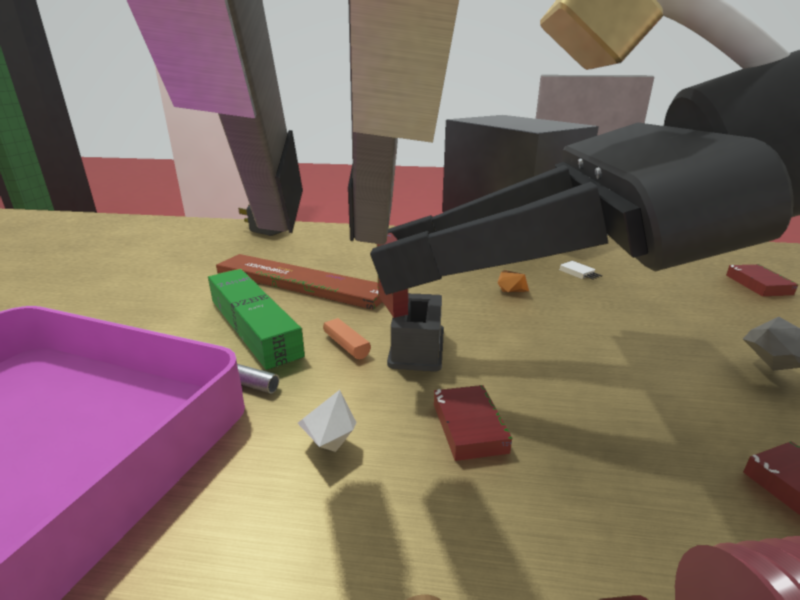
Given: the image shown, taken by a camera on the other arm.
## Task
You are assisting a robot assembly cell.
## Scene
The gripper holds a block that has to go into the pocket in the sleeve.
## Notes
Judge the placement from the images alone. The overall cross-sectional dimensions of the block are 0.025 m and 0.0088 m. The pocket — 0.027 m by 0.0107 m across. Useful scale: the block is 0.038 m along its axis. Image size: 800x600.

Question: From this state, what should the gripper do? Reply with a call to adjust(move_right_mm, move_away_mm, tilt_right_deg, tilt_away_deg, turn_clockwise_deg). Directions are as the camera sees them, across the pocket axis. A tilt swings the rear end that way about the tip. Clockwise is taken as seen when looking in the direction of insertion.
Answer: adjust(14.4, -1.2, 0, 7, 28)
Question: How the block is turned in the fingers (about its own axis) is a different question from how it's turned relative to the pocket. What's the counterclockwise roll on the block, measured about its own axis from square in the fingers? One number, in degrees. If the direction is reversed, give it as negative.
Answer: 28.1
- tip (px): (392,304)
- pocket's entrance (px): (417,309)
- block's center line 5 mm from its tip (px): (392,297)
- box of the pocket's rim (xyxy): [406, 299, 428, 321]
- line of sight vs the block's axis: 55.9 degrees
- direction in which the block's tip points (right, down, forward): [0.00, 0.83, 0.55]
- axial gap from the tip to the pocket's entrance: 2.8 mm
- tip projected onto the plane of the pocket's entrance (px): (392,308)
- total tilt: 7.1 degrees
